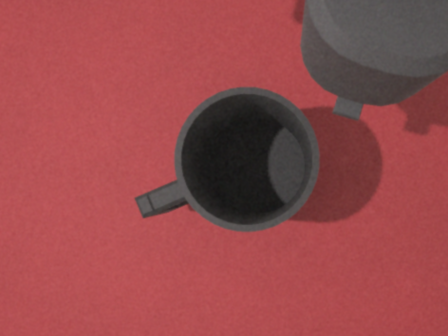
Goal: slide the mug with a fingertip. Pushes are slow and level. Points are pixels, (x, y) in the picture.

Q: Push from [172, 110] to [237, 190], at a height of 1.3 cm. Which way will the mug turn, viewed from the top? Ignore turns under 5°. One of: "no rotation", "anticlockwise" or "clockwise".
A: anticlockwise
